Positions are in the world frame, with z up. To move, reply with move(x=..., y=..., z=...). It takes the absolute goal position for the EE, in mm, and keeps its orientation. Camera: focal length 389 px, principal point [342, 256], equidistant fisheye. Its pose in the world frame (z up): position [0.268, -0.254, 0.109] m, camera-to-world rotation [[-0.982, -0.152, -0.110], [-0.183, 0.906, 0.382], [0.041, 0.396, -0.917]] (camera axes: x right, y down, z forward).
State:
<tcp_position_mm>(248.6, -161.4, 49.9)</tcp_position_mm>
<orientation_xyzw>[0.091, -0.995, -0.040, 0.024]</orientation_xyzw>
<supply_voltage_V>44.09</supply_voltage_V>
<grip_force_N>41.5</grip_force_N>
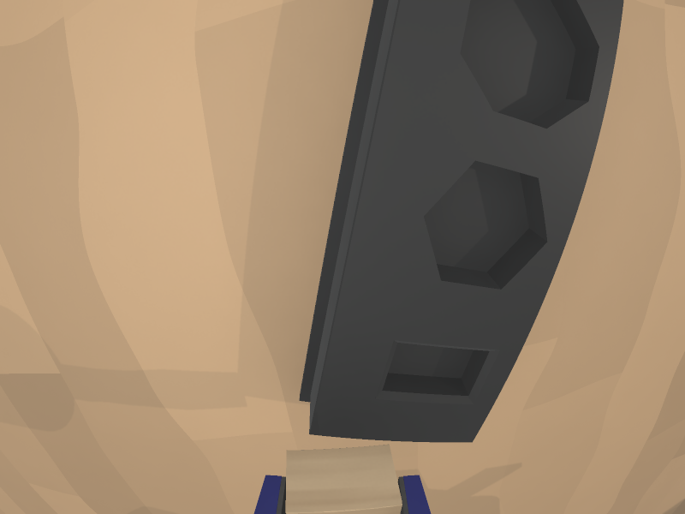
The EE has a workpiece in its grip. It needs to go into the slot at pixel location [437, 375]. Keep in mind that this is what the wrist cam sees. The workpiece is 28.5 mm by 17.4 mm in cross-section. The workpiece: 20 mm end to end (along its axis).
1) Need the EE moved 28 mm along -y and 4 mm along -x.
move(x=244.6, y=-189.4, z=49.9)
